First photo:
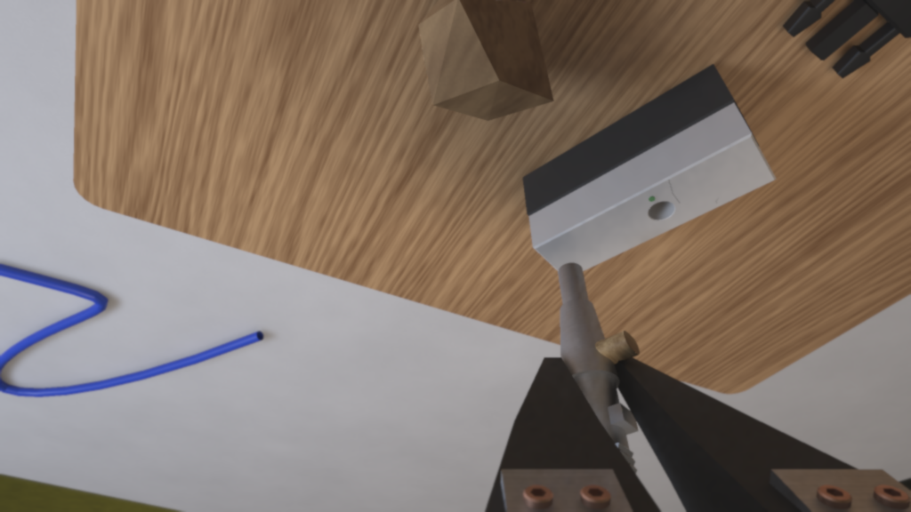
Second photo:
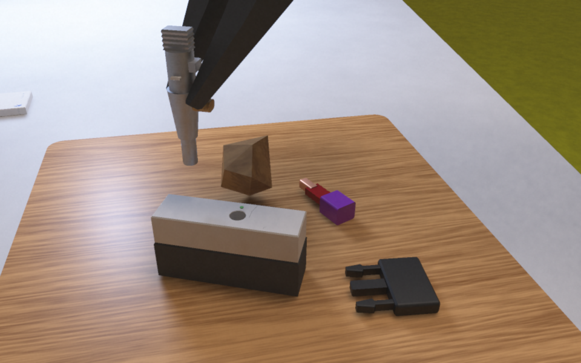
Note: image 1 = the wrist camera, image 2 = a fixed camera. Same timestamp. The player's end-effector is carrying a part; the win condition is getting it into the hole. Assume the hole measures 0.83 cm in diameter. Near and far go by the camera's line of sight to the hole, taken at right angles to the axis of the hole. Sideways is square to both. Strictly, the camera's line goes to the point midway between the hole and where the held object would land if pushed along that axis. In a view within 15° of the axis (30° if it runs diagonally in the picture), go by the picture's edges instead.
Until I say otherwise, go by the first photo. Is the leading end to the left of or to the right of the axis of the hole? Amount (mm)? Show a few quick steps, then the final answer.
Leading end at (570, 270), hole at (661, 211)
Gap along the axis ≈ 19.4 mm
Pushed straight in, it lands at (562, 227)
Its miss has a component of 99.8 px left
Scale that way ≈ 3.12 px/mm
Offset = 99.8 / 3.12 = 32.0 mm
=> Left, 32.0 mm
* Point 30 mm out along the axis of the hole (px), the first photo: (685, 281)
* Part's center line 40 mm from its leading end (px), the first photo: (589, 382)
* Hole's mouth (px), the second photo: (237, 215)
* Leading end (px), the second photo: (190, 162)
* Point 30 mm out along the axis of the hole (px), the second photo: (235, 163)
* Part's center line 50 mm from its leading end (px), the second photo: (181, 69)
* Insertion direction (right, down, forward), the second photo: [-0.01, 0.85, 0.52]
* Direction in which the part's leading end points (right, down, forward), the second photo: [-0.01, 0.85, 0.52]
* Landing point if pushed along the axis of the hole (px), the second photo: (193, 193)
